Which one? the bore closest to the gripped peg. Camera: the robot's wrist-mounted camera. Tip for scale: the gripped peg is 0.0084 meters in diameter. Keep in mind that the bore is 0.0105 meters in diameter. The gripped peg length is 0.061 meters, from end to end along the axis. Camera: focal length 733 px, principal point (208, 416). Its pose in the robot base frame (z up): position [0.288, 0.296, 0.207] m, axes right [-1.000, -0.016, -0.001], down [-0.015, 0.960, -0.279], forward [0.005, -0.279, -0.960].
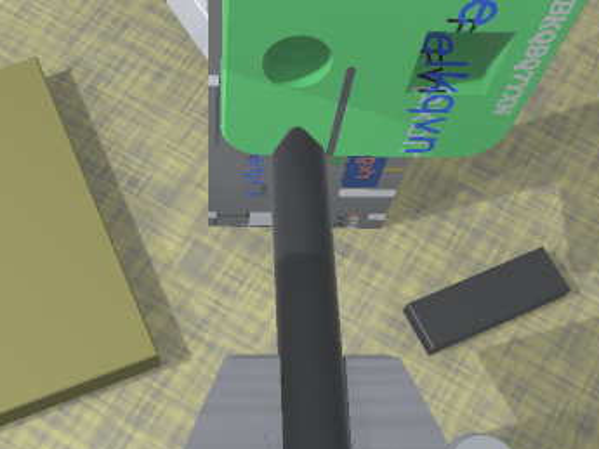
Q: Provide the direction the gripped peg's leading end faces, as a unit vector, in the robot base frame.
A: [0.02, -0.99, -0.11]

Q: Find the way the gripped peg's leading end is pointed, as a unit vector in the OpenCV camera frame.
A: [0.00, -0.92, 0.38]

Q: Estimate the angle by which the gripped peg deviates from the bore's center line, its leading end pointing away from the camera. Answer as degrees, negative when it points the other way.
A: 6

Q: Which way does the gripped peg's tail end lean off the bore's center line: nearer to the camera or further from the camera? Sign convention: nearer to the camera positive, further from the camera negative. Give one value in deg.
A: 6

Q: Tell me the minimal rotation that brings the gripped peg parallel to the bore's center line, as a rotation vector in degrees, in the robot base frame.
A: [-6, 0, -1]

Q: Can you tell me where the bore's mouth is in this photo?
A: (297, 62)

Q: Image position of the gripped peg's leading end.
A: (296, 133)

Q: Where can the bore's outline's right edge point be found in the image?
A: (332, 60)

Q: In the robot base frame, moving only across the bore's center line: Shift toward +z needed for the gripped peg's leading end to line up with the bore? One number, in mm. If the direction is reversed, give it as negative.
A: 3.8

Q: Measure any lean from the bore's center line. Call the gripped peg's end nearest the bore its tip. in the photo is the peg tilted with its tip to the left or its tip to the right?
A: left

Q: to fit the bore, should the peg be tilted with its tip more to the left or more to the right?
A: right

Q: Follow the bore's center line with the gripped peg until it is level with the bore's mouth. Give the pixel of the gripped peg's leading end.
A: (295, 81)

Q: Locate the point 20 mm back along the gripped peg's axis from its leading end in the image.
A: (303, 244)

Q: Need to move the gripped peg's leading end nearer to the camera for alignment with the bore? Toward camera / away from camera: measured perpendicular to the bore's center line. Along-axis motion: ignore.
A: yes

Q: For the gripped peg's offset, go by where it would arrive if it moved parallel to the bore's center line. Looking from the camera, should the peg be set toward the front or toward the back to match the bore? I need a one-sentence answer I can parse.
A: It should be set toward the front.
